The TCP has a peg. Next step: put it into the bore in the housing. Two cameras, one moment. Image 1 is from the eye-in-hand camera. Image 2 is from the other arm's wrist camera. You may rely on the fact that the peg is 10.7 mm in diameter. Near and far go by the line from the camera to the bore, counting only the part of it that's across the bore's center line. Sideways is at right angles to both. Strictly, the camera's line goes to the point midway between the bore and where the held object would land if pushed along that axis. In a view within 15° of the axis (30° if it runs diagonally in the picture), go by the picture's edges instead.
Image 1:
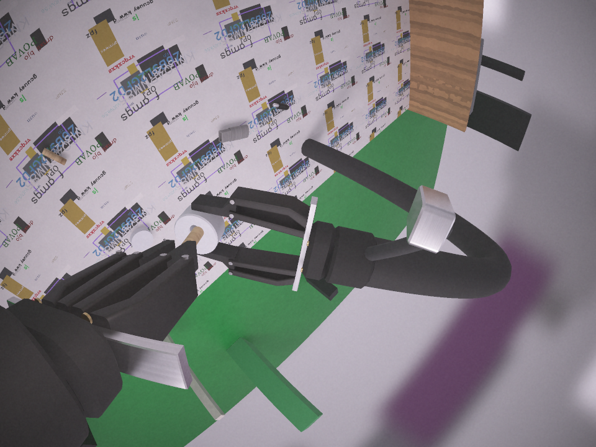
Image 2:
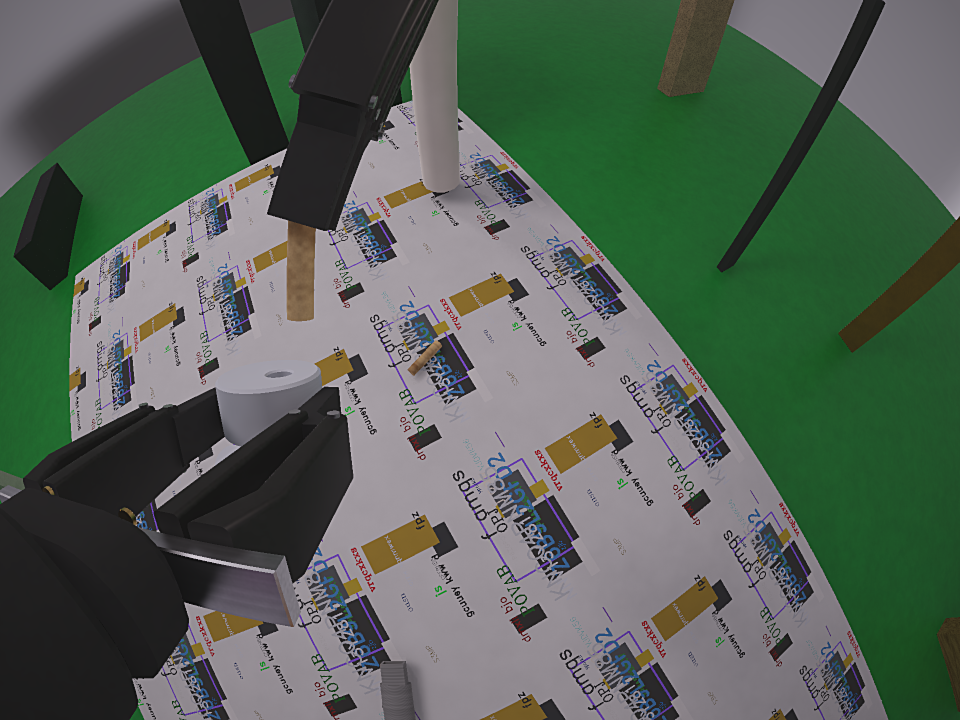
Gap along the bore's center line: 27.0 mm
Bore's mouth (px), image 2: [279, 373]
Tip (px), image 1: [198, 231]
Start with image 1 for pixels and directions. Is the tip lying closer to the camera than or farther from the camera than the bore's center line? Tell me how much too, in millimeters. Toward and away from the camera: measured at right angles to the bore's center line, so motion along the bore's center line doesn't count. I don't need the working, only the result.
Closer, 25.7 mm
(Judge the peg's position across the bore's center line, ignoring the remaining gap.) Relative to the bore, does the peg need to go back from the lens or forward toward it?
Back from the lens, 25.7 mm.
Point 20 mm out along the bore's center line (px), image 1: [186, 241]
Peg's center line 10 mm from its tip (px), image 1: [194, 237]
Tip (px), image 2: [300, 318]
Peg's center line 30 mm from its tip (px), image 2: [301, 240]
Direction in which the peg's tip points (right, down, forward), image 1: [0.04, -0.46, 0.89]
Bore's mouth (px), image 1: [194, 230]
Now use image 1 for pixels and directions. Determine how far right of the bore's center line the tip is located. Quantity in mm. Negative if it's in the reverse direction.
3.5
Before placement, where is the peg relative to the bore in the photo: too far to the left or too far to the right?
It's too far to the right.
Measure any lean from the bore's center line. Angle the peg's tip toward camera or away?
toward
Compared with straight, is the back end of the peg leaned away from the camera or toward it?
Toward the camera
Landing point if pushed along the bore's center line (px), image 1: [209, 216]
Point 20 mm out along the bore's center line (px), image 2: [274, 329]
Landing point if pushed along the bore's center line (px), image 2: [306, 385]
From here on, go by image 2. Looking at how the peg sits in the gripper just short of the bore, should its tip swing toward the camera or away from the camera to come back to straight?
Its tip should swing 4° toward the camera.
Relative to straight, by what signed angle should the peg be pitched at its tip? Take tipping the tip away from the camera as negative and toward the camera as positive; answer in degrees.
+4°
